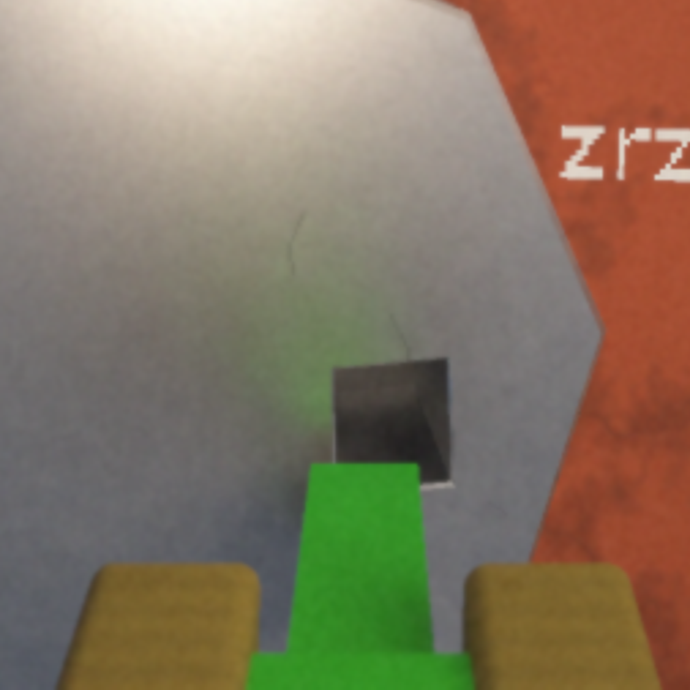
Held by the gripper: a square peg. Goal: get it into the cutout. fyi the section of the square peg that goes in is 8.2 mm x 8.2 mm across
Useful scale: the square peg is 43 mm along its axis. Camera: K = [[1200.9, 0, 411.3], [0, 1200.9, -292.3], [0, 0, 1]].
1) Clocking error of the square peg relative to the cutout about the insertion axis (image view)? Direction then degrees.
CW 3 deg

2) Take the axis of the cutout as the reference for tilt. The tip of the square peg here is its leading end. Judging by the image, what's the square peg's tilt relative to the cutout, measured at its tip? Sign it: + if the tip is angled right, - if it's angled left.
6°

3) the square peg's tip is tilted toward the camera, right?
no

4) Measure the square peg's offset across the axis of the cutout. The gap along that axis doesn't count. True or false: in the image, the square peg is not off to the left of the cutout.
False

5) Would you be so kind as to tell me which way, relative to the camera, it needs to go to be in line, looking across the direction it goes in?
Toward the camera

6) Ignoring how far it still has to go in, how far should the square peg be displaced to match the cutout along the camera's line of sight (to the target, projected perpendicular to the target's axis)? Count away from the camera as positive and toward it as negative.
-4 mm

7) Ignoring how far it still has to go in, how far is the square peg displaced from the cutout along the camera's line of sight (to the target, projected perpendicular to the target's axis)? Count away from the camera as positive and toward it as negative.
+4 mm
